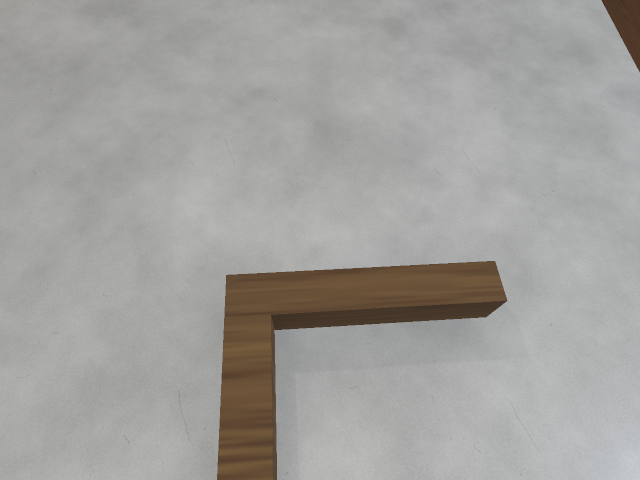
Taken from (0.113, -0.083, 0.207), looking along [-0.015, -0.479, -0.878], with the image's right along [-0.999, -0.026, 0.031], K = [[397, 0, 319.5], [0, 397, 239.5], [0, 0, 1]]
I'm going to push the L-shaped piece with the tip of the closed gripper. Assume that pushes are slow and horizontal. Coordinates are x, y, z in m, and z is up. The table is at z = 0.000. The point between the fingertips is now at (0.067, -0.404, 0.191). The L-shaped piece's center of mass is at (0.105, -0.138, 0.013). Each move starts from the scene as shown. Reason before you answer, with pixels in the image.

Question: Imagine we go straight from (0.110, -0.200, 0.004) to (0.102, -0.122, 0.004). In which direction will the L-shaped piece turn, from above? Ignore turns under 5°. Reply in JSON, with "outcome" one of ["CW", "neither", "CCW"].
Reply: Center of mass: (327, 329)
Path: (319, 230) to (330, 367)
Looking along the push, its line passes 0.001 m left of the center of mass.
That leaves almost no lever to turn it.
Answer: {"outcome": "neither"}

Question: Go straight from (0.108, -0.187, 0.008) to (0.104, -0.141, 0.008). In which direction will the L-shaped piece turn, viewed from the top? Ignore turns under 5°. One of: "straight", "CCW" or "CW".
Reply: Center of mass: (327, 329)
Path: (322, 246) to (328, 327)
Looking along the push, its line passes 0.001 m left of the center of mass.
That leaves almost no lever to turn it.
Answer: straight
